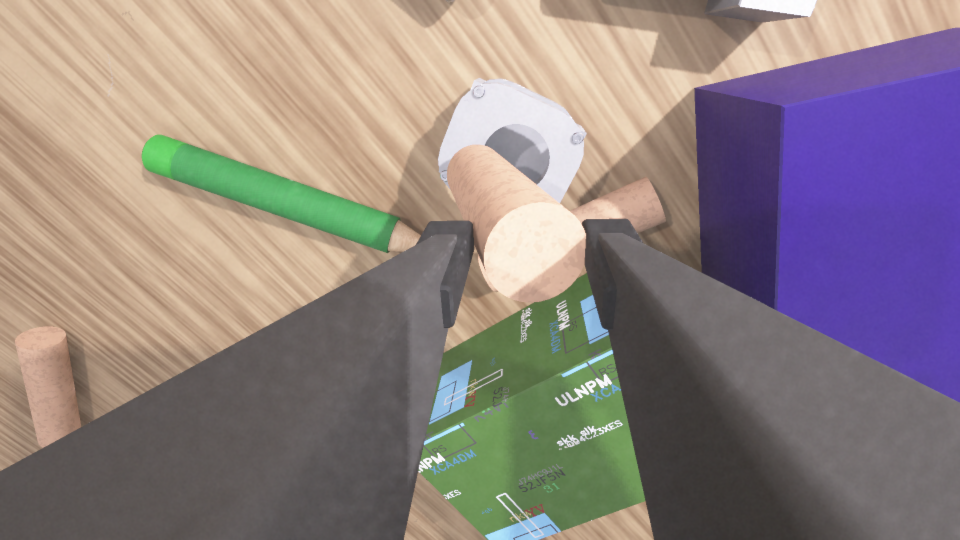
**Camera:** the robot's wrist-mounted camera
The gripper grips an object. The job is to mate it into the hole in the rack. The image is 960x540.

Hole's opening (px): (515,159)
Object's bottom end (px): (476,174)
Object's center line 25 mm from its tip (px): (488,190)
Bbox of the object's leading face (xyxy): [446, 144, 504, 203]
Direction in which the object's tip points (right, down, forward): [-0.16, -0.39, 0.91]
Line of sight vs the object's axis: 14°
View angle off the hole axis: 12°
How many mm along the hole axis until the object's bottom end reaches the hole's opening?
Hard to tell from nearly end-on: about 0 to 17 mm. A look from the side would settle it.
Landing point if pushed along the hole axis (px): (478,168)
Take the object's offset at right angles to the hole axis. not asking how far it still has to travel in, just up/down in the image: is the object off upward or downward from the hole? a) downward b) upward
a
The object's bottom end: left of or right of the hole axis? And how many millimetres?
13.6 mm left
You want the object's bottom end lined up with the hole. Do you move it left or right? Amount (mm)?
13.6 mm right
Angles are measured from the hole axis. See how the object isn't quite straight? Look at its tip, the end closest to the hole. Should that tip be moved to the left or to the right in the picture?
Right
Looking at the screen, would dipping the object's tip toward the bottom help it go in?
No
